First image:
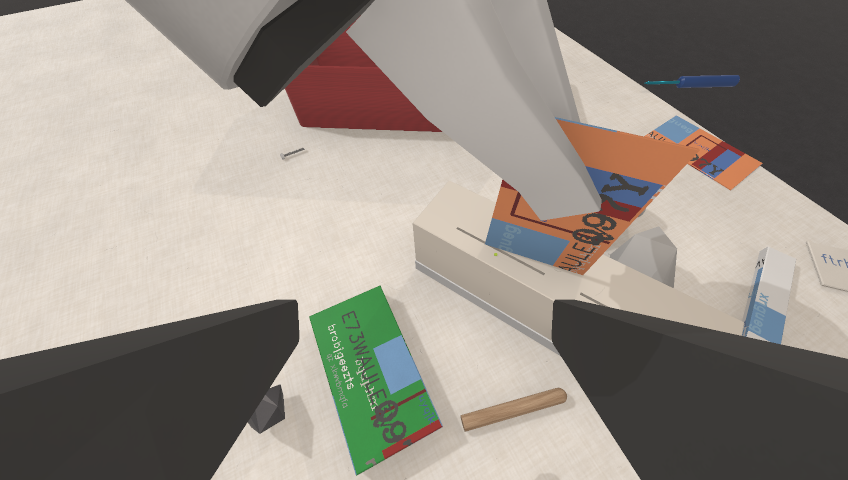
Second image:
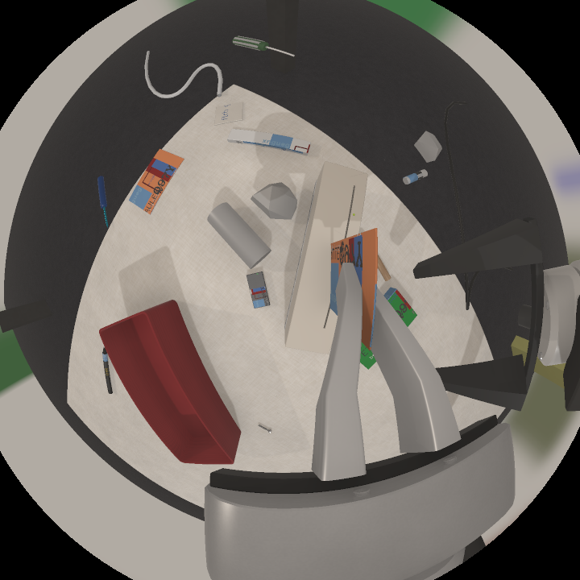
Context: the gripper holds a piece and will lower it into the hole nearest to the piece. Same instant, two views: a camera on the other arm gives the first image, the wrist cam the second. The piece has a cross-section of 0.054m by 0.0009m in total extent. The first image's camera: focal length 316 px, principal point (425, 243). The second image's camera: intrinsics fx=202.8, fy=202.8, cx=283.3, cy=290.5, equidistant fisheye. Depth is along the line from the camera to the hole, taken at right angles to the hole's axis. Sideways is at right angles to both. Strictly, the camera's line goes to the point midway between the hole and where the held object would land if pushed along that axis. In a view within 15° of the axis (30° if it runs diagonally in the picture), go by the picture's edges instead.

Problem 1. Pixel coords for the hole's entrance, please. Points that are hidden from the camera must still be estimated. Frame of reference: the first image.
(498, 250)
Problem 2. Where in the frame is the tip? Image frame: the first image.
(532, 258)
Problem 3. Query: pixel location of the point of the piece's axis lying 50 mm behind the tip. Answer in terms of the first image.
(565, 200)
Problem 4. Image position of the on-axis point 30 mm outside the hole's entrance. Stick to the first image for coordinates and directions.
(509, 218)
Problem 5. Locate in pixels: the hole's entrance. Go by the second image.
(332, 298)
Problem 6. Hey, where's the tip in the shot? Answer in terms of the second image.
(331, 276)
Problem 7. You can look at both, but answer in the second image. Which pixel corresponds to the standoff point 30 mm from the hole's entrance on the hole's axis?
(341, 305)
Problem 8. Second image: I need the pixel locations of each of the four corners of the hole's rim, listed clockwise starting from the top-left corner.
(338, 267), (340, 267), (325, 327), (323, 327)
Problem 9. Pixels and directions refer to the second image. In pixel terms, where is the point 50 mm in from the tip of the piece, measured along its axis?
(350, 282)
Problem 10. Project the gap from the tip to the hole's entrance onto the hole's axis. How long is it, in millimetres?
0 mm
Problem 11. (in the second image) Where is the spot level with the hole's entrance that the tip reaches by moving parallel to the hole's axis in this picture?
(331, 276)
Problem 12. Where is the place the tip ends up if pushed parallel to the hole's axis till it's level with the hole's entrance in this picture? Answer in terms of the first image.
(532, 258)
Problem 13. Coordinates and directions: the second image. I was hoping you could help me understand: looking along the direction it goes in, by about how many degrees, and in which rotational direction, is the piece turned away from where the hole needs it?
12° counterclockwise
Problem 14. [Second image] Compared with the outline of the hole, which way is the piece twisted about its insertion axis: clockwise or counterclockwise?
It's twisted counterclockwise.
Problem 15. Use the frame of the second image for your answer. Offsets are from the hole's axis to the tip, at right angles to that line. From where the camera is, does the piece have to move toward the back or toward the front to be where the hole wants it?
back
